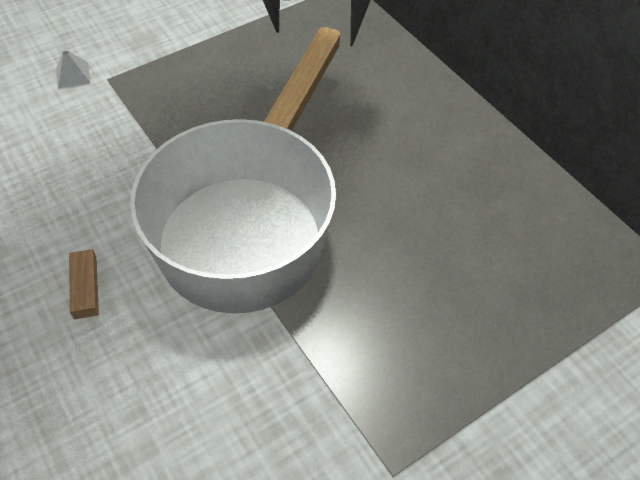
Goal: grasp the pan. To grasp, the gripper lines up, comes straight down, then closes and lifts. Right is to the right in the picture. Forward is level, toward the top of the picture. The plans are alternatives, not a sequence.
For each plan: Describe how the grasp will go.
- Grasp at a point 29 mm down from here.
It swings in the fingers, since they grip too far from its center of mass.
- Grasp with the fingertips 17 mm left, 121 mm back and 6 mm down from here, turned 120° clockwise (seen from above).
The fingers miss it, and close on air.
